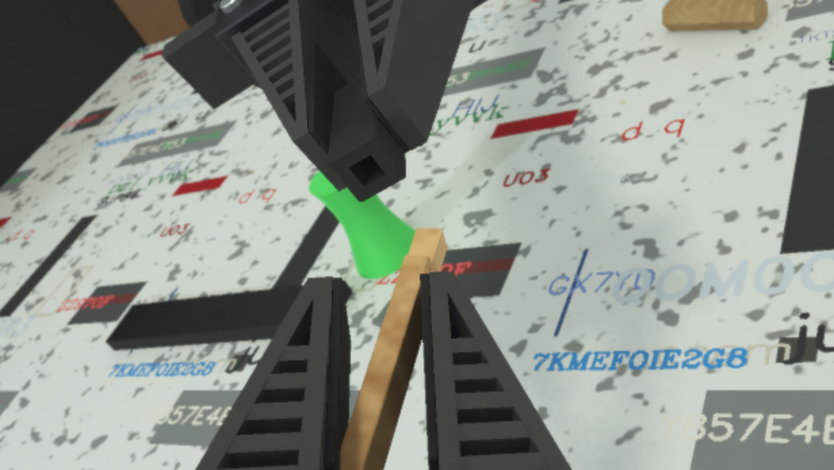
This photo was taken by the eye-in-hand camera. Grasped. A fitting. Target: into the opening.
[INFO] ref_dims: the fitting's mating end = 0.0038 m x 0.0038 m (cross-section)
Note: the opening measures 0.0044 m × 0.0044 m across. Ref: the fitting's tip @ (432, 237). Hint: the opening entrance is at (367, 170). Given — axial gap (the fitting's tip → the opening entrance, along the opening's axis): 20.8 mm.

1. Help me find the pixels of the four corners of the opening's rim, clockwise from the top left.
(348, 167), (370, 154), (385, 174), (364, 186)
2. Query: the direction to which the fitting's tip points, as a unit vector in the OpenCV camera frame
[0.20, -0.77, 0.61]
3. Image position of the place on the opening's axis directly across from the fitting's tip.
(364, 248)
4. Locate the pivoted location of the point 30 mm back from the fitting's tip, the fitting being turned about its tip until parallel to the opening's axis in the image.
(442, 387)
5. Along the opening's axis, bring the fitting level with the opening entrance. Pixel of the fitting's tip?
(427, 160)
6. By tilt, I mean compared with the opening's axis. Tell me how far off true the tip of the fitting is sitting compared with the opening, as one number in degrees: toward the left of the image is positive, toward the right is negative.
-15°
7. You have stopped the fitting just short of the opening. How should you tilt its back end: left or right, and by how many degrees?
Right, 15°
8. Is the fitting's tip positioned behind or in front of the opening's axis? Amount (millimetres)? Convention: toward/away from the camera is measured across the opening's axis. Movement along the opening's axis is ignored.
in front, 1.9 mm
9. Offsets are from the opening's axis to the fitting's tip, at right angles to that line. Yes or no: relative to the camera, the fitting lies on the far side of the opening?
No
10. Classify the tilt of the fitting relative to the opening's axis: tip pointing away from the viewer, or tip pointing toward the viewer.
toward
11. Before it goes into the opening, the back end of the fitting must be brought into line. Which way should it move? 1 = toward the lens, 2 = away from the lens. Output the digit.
1
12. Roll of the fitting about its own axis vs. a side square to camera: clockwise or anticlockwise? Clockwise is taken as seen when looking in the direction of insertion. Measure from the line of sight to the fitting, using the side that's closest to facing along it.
anticlockwise
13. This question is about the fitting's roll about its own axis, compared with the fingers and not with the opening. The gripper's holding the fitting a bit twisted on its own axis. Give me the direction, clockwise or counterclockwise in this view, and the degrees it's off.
Counterclockwise, 10°
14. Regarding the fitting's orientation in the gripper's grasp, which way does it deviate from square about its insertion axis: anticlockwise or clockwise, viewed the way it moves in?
Anticlockwise
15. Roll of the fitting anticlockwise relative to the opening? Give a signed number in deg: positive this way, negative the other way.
-22
